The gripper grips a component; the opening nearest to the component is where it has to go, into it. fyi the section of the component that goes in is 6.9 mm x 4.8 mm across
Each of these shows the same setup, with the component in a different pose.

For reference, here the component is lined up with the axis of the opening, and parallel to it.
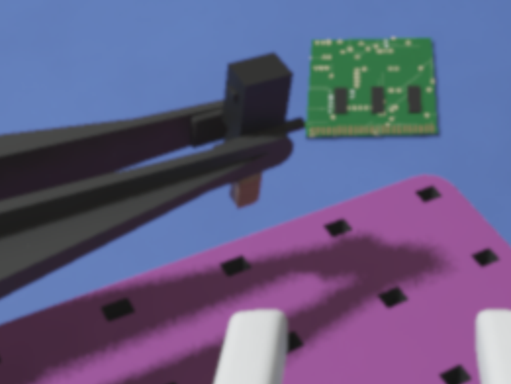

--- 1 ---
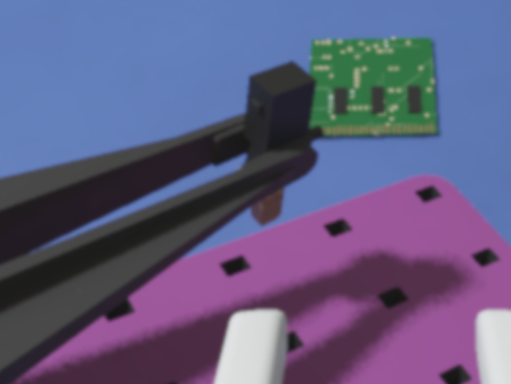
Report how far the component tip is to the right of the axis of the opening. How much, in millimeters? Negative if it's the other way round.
+6

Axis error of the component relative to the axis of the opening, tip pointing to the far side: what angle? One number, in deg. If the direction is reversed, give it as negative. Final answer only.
-3
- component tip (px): [265, 219]
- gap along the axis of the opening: 27 mm

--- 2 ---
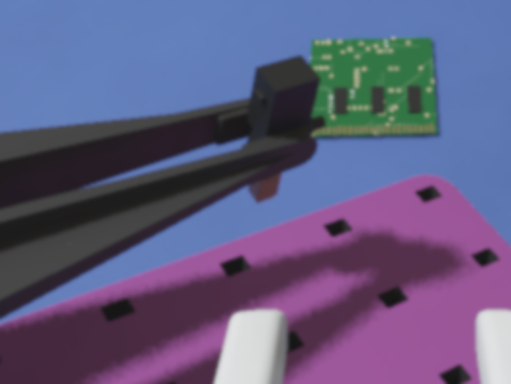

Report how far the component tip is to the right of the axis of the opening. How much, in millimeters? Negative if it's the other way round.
+5

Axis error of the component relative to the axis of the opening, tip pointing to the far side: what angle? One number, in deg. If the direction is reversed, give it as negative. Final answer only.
+4
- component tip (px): [261, 196]
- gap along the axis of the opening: 25 mm

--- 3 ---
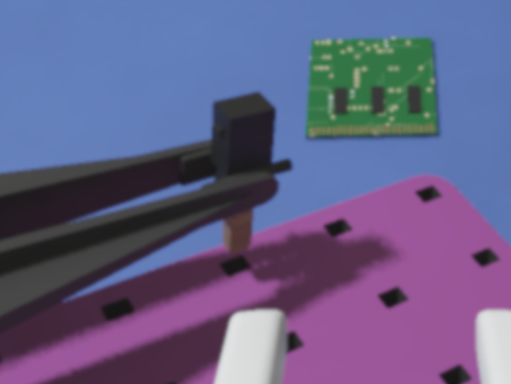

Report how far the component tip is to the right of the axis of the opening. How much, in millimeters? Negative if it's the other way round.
0

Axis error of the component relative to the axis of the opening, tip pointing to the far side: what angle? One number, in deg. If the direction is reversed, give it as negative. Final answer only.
-9
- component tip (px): [236, 247]
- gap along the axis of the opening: 11 mm

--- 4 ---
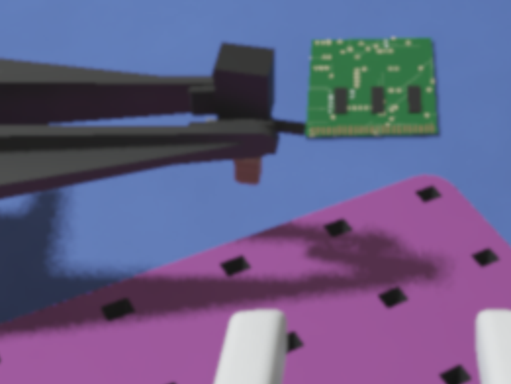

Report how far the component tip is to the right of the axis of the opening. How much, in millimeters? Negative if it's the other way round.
+1

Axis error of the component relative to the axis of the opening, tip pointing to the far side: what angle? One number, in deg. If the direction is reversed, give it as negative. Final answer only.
+8
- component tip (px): [248, 179]
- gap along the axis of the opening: 30 mm

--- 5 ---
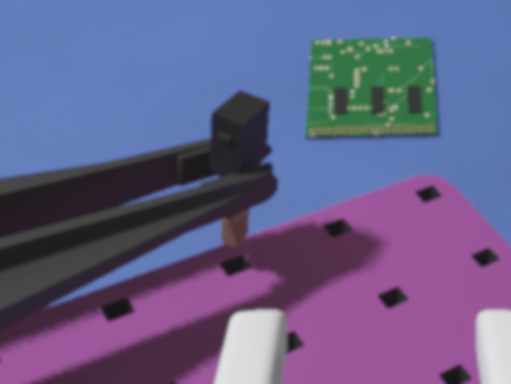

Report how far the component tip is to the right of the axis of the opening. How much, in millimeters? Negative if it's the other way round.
-1

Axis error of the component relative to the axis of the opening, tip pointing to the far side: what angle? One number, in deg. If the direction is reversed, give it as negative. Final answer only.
-5
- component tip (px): [234, 241]
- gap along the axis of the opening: 8 mm

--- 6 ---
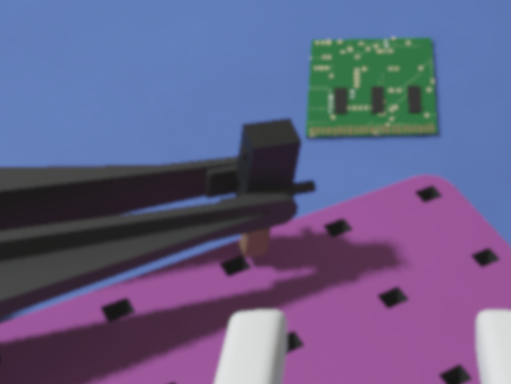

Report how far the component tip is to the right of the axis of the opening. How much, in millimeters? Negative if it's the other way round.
+4

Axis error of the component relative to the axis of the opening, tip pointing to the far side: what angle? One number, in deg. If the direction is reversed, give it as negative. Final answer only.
0
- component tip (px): [252, 252]
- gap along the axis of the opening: 3 mm
